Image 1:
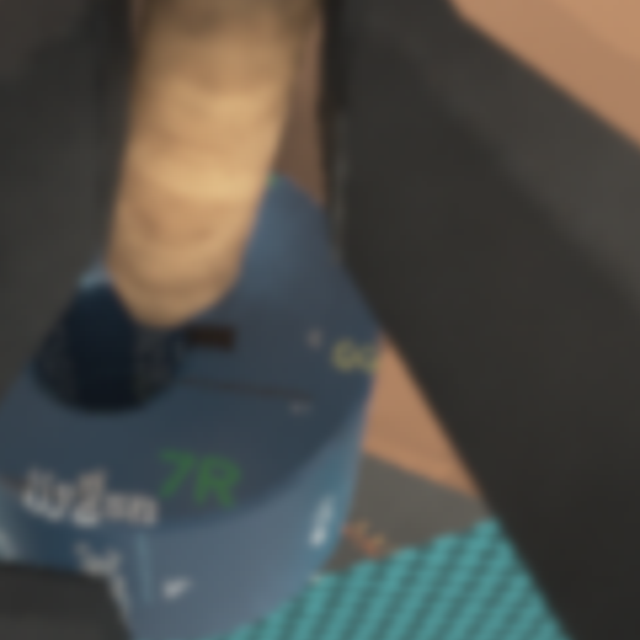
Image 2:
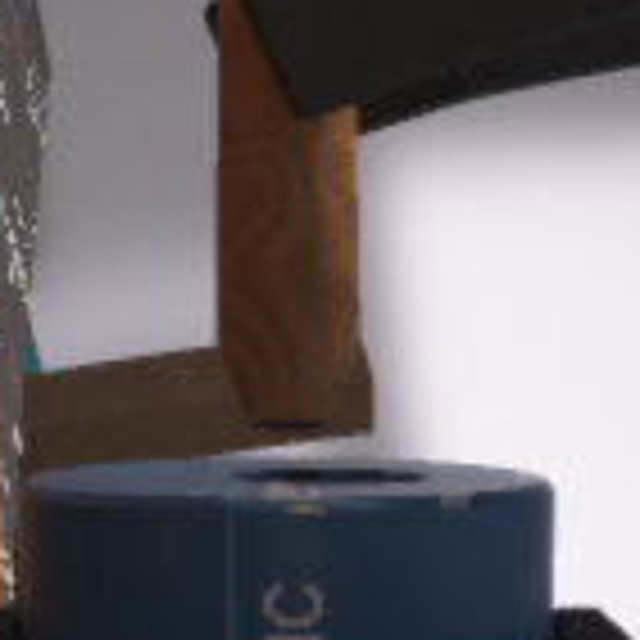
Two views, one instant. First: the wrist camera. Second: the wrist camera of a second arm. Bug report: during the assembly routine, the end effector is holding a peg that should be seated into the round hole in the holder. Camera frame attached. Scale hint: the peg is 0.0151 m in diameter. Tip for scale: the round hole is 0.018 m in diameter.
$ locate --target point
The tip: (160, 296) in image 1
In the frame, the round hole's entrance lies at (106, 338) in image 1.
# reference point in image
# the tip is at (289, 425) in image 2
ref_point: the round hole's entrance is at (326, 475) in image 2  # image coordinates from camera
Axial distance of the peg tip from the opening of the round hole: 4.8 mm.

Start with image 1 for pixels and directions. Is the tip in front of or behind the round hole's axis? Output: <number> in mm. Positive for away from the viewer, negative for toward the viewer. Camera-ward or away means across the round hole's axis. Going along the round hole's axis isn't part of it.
2.2
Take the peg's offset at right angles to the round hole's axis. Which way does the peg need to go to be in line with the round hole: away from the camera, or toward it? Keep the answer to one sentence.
It needs to go toward the camera.
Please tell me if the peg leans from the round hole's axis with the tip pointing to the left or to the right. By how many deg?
9° left
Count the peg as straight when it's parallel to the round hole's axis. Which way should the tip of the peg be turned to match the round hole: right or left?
Right
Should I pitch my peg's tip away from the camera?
No.
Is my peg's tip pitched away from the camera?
Yes.
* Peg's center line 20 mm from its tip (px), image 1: (185, 190)
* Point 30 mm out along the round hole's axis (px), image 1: (88, 175)
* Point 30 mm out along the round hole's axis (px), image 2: (327, 178)
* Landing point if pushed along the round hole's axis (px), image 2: (289, 471)
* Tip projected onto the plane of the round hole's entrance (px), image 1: (161, 318)
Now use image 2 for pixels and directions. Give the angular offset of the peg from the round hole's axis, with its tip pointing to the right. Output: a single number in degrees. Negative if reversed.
1
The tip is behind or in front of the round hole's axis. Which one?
Behind
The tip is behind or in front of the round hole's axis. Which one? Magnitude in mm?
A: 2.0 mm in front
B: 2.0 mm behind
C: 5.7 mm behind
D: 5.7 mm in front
C
